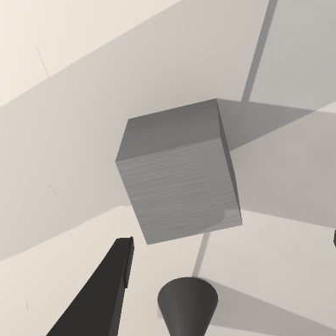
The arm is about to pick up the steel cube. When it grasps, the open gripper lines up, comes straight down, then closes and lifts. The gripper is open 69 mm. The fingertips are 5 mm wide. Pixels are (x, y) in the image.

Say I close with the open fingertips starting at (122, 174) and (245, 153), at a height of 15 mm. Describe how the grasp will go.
It's held firmly, and lifts cleanly.
